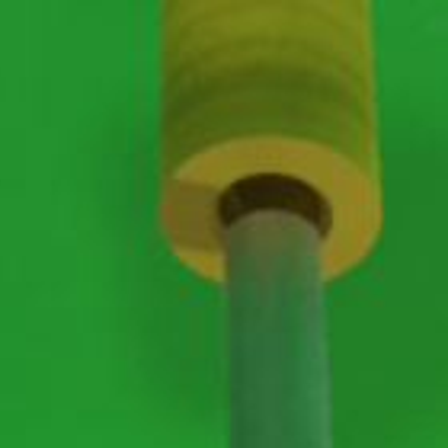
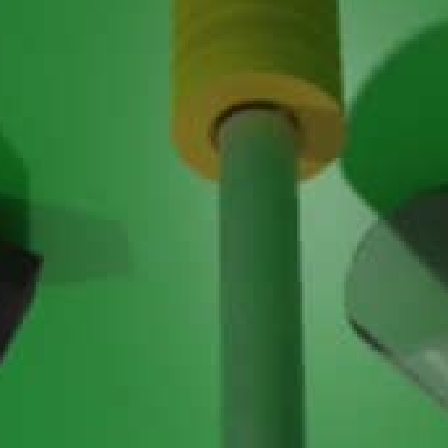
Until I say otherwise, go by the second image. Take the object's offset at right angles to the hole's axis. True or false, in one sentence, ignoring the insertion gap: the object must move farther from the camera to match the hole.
True, it must move farther from the camera.
